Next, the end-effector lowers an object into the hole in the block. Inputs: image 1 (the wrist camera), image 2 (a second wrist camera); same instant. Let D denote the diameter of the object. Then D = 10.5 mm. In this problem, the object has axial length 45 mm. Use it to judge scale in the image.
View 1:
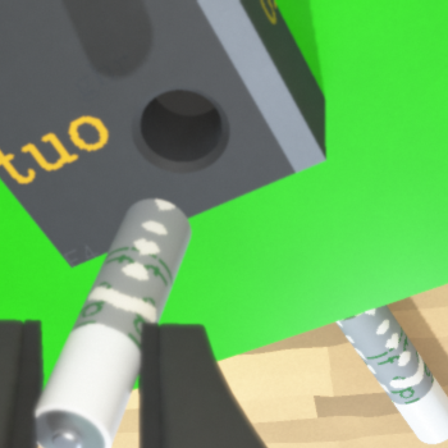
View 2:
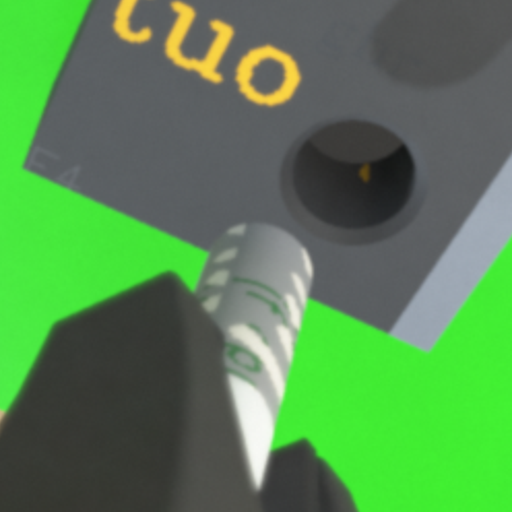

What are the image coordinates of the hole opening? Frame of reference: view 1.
(180, 131)

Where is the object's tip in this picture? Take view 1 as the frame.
(158, 226)

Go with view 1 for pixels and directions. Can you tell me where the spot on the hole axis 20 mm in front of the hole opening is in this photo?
(166, 208)

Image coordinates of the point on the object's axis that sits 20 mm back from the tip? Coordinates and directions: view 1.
(122, 311)

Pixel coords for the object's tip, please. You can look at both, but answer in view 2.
(259, 270)

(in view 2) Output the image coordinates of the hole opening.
(353, 182)

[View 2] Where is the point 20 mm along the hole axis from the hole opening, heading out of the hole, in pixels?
(348, 292)

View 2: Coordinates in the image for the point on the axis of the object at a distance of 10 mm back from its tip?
(243, 318)

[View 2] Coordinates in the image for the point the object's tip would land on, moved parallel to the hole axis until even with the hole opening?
(267, 206)

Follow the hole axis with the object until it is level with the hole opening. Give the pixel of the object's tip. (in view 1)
(166, 180)

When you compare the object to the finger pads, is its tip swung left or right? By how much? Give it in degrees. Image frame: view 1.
15 degrees right

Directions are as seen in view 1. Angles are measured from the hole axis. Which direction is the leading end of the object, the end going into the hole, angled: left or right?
right

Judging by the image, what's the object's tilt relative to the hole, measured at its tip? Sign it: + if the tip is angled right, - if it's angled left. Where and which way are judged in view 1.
8°

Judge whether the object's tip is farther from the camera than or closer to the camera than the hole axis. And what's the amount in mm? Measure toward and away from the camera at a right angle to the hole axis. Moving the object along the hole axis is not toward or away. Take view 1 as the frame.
9 mm farther

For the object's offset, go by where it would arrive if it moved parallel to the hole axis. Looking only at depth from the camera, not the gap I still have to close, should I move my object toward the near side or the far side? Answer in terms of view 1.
Toward the near side.

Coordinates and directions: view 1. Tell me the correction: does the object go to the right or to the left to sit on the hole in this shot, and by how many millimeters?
To the right, 1 millimeter

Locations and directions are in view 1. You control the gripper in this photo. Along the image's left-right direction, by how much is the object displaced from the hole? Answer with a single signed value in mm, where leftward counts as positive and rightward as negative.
+1 mm

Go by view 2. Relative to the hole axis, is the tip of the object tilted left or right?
Right

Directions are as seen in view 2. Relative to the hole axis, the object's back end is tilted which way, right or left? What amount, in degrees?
4 degrees left
